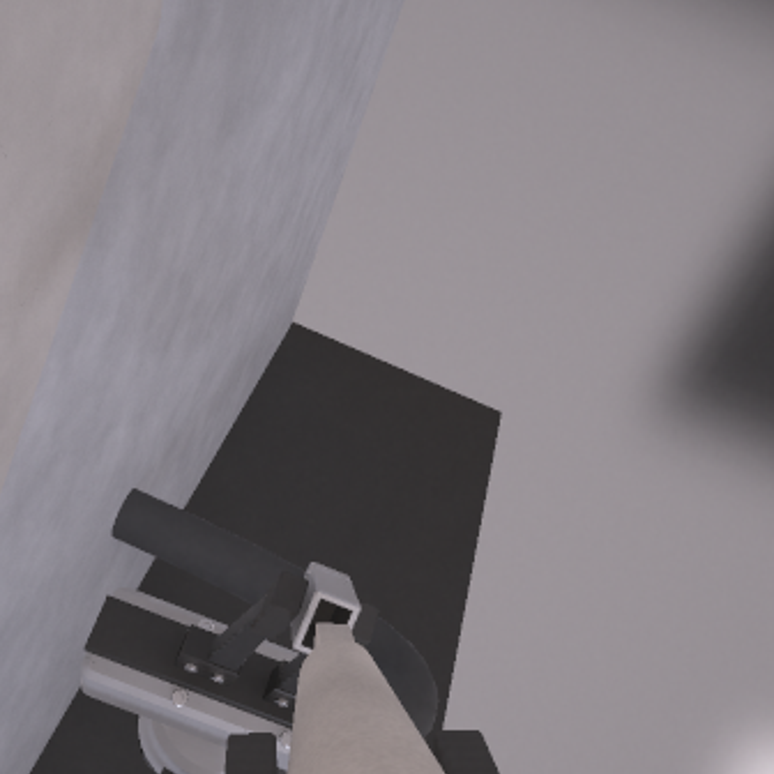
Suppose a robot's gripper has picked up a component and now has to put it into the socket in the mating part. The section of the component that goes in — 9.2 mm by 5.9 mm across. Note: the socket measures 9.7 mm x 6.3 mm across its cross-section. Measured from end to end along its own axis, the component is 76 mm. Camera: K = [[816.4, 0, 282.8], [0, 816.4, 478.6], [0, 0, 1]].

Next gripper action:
Turn the component 18° clockwise, as seen from its tail end. Then guide it straight in.
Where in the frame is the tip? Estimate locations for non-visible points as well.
[330, 647]
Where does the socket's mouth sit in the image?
[326, 628]
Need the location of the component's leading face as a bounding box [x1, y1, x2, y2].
[312, 623, 348, 672]
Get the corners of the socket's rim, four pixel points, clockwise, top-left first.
[321, 599], [351, 611], [332, 656], [301, 644]
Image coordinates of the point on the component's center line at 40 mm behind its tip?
[353, 754]
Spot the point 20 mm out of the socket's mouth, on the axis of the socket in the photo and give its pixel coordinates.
[335, 666]
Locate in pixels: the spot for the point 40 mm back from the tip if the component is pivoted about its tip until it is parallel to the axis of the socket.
[353, 754]
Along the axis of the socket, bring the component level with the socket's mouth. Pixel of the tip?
[326, 628]
